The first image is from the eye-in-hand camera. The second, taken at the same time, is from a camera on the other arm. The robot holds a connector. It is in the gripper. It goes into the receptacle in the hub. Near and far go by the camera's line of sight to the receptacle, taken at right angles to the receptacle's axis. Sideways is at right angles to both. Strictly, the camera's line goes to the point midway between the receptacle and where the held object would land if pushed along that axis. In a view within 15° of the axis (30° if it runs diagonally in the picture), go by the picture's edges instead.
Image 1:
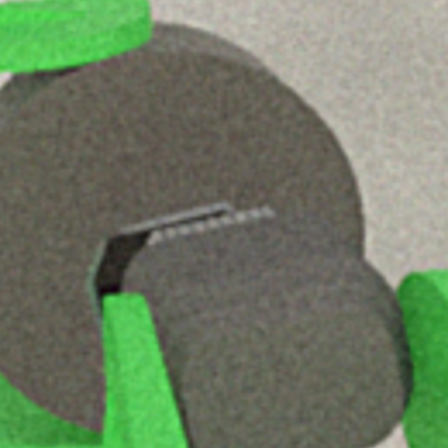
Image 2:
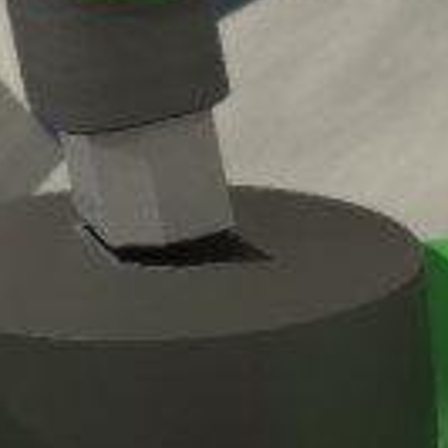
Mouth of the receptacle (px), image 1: x=176, y=268
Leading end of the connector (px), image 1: x=219, y=264
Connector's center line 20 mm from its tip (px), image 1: x=253, y=324
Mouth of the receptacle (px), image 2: x=159, y=237
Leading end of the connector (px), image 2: x=145, y=215
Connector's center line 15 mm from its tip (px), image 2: x=117, y=76
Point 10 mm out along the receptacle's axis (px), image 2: x=150, y=138
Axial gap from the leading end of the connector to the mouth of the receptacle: 1.0 mm
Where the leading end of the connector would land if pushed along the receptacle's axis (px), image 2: x=146, y=224
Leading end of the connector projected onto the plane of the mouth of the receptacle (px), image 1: x=217, y=260
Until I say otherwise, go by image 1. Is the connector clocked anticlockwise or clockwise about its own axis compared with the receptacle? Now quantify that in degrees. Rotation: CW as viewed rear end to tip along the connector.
1.2° clockwise
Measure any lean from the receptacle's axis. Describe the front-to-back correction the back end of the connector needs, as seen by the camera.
Leaning away from the camera
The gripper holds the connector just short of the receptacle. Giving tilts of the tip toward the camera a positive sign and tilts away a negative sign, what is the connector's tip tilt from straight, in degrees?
-6.9°
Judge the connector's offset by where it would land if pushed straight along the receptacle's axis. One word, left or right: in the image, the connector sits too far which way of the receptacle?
right
